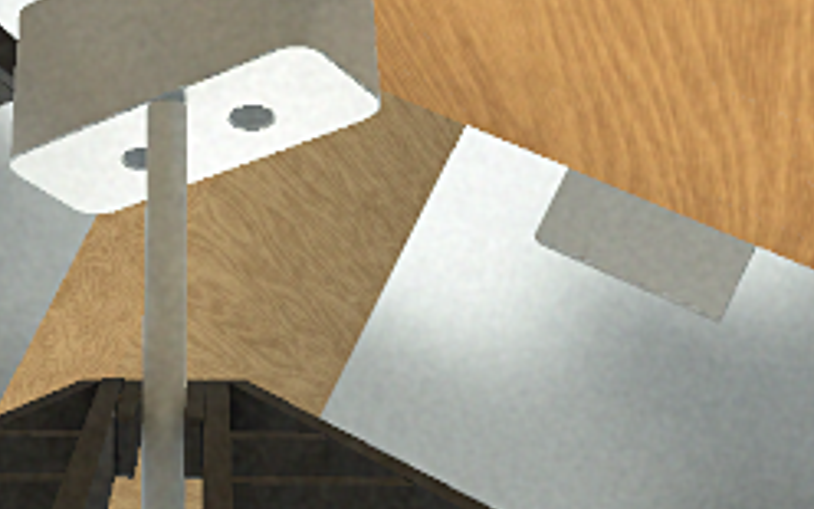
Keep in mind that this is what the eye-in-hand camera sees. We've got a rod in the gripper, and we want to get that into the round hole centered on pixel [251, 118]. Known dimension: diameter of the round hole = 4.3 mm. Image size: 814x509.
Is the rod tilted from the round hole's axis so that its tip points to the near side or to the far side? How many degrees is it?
6 degrees to the near side

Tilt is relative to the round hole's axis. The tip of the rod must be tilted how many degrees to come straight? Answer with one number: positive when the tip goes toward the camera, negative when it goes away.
-6°

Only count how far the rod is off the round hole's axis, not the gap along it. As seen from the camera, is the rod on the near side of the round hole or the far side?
near

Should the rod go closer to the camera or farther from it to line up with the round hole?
Farther

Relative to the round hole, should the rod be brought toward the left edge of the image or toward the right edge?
It should be brought toward the right edge.

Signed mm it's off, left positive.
8.3 mm

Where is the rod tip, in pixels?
(167, 108)

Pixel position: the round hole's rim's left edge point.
(230, 118)

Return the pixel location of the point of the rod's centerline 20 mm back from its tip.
(165, 301)

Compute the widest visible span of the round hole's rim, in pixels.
44

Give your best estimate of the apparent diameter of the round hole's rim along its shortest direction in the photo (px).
23

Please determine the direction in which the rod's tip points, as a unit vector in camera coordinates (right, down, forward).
[0.02, -0.91, 0.42]

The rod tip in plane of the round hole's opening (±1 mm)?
Yes

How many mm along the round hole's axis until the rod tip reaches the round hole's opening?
0.4 mm

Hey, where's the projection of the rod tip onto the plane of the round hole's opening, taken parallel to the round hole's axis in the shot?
(167, 104)

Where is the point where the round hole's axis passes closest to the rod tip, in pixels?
(251, 121)
